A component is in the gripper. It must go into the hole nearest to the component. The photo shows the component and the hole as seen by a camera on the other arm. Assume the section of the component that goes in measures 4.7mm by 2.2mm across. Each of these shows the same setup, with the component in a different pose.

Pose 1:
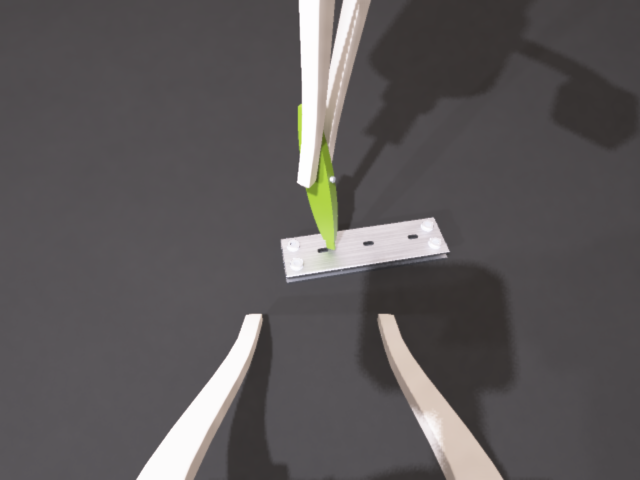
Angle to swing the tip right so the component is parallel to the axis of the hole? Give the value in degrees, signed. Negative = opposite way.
-9
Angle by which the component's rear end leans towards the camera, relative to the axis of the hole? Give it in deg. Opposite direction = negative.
-9
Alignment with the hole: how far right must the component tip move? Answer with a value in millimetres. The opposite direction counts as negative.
-4
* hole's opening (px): (322, 250)

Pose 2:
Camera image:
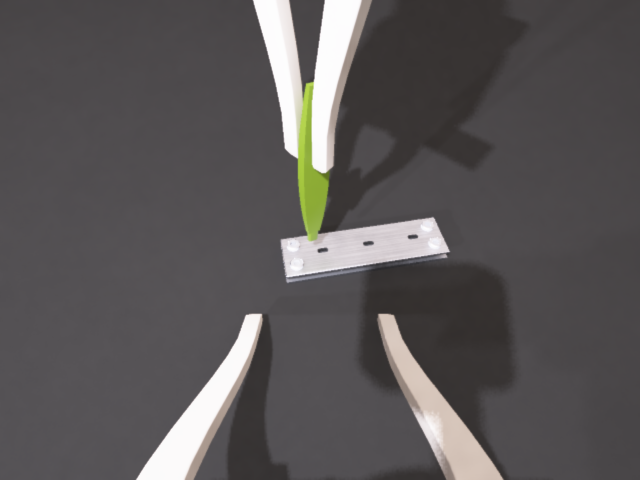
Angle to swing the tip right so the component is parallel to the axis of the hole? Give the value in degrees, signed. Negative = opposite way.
1
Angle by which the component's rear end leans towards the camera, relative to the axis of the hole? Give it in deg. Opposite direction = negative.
-10
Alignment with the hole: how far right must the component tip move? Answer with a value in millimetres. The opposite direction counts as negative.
4
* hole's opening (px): (322, 250)
